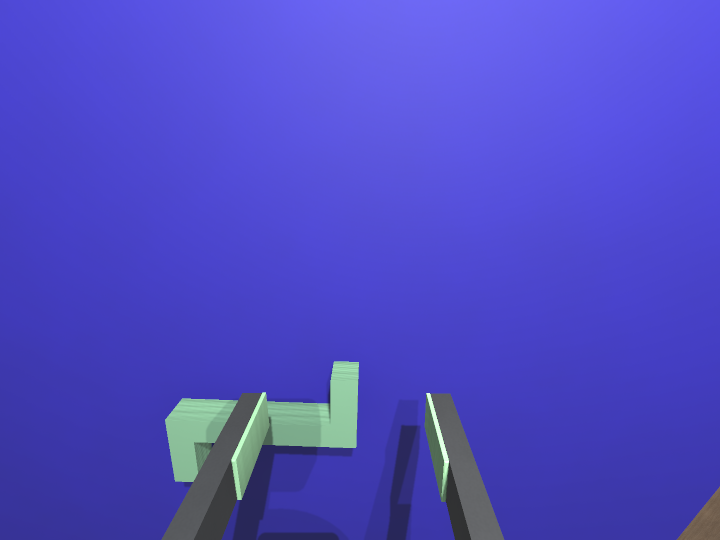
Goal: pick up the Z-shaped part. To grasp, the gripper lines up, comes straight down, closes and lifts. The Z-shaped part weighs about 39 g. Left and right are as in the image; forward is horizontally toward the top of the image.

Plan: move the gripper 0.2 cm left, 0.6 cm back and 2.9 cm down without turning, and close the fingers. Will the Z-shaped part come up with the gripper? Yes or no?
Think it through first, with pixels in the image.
Open fingertips: (280, 382) and (412, 383)
Their height above the table: 1.3 cm
Way in: clear.
The fingers overlap it by 0.5 cm from their tips.
Width at the pads: 1.4 cm
Once gripped, the pads press on it head-on.
Weight: about 39 g
Center of mass: (266, 422), 5.5 cm horizontally from the middle of where it's gripped
The pads can hold that.
Answer: Yes

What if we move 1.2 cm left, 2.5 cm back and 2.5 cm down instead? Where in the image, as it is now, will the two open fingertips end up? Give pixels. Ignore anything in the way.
(262, 416) and (393, 417)

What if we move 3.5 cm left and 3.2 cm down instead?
(220, 369) and (351, 369)

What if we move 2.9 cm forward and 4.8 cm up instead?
(216, 435) and (457, 437)
